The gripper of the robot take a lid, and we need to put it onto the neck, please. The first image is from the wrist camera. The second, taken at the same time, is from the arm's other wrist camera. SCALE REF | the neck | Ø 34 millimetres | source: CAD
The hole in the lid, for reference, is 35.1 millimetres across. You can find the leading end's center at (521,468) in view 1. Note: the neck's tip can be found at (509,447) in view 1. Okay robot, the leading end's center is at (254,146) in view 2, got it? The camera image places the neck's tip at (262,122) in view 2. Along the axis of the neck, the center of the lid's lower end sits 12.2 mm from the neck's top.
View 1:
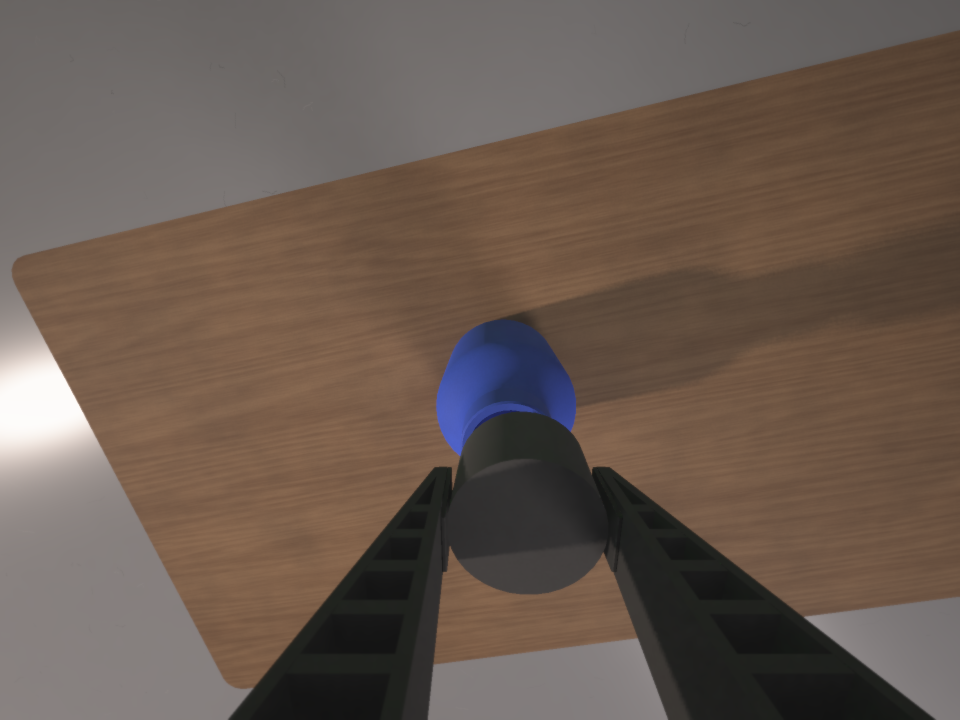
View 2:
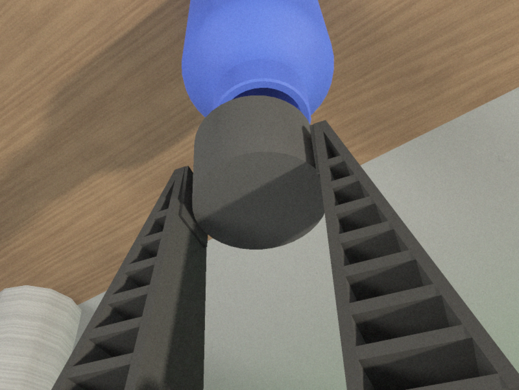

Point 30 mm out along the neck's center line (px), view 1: (515,503)
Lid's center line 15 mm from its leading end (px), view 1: (523,498)
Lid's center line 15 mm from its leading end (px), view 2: (257,176)
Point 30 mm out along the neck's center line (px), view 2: (266,181)
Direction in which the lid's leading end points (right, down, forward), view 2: [-0.08, -0.69, 0.72]
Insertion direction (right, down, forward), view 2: [-0.04, -0.70, 0.72]
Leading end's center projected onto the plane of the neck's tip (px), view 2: (253,124)
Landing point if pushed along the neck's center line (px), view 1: (518,449)

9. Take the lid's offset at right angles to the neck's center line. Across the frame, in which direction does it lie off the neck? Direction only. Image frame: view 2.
left

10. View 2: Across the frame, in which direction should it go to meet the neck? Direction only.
right

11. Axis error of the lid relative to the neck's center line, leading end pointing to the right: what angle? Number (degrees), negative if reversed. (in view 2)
-2

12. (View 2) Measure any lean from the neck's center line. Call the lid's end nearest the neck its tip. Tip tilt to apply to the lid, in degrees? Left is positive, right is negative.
-2°

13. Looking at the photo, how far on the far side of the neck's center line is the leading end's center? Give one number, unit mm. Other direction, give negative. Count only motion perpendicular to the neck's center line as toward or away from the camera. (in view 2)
0.4

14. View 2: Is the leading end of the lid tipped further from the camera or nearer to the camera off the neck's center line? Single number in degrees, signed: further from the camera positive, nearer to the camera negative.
1

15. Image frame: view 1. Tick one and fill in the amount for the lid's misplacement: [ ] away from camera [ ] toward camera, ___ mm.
Away from camera, 1.0 mm

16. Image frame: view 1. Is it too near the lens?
No
